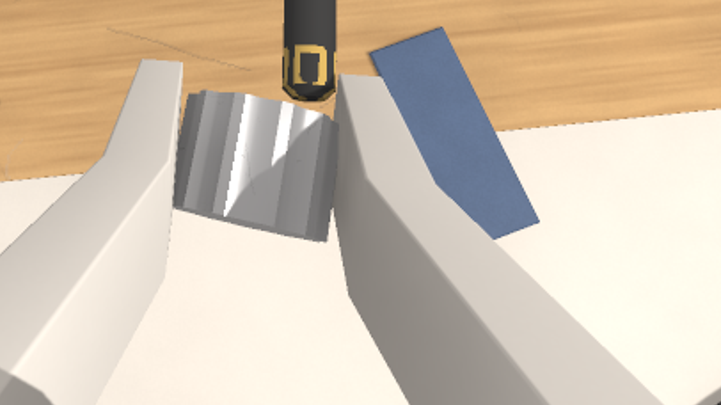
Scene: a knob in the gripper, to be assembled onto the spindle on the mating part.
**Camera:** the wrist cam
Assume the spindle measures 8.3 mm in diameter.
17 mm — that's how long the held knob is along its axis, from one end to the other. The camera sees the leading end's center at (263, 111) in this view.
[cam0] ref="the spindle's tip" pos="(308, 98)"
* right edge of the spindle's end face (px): (326, 100)
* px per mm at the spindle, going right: 6.5
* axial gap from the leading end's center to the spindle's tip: 2.5 mm
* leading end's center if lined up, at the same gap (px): (308, 114)
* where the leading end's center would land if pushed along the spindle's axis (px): (264, 95)
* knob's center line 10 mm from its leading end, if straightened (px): (261, 178)
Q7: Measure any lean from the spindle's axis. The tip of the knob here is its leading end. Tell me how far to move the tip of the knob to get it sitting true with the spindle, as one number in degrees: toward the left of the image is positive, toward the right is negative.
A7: 8°
